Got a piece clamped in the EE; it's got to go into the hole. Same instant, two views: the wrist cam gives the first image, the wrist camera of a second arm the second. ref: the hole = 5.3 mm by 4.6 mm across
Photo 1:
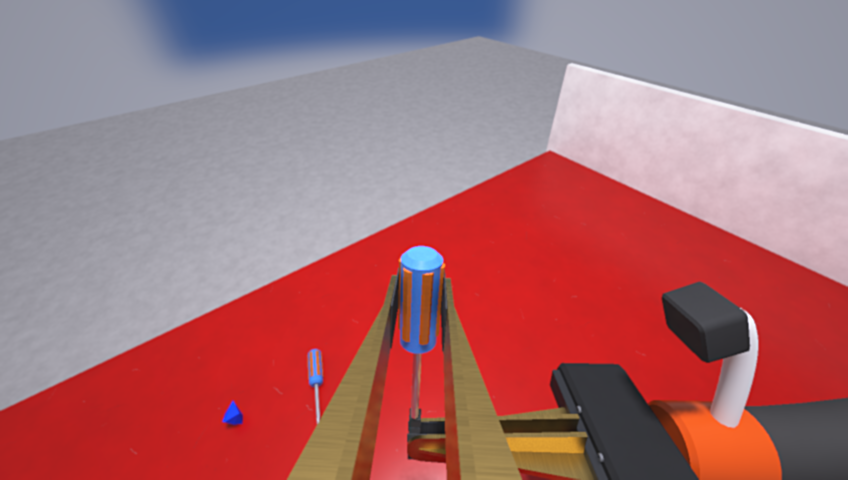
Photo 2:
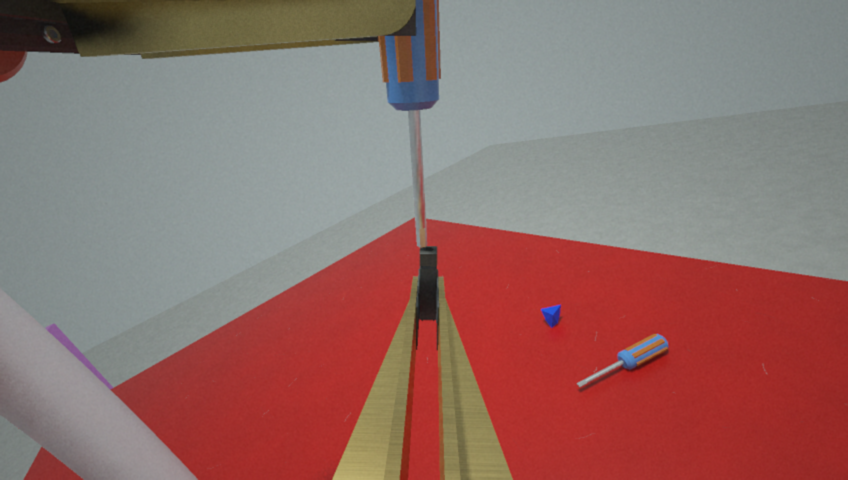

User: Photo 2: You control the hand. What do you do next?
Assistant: Swing the piece's rear end 3° right, pivoting on its tip. Twist it 12° clockwise, as seen from its rear end. Move the piece 3.0 mm right and 0.5 mm closer to the camera. Then push it straight in.

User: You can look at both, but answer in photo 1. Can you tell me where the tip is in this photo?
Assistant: (414, 415)

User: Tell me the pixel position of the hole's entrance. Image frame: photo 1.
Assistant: (415, 413)

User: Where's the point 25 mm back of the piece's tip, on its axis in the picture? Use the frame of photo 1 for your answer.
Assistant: (415, 388)

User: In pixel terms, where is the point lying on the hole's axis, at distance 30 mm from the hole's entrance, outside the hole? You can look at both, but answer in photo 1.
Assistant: (417, 379)

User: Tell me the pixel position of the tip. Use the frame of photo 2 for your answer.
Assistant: (422, 245)

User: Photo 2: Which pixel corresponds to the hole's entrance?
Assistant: (428, 249)

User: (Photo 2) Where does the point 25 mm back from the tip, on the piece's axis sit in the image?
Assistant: (419, 195)

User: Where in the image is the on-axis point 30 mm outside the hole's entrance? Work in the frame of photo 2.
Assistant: (429, 188)

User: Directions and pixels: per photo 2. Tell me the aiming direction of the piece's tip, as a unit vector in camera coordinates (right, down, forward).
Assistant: [0.05, 0.89, 0.45]

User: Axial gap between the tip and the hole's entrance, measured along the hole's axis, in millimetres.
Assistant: 1.7 mm

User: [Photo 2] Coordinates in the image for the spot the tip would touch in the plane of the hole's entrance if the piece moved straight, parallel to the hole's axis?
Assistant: (422, 248)

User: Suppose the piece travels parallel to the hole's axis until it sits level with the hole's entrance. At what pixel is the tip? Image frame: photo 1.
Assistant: (414, 417)
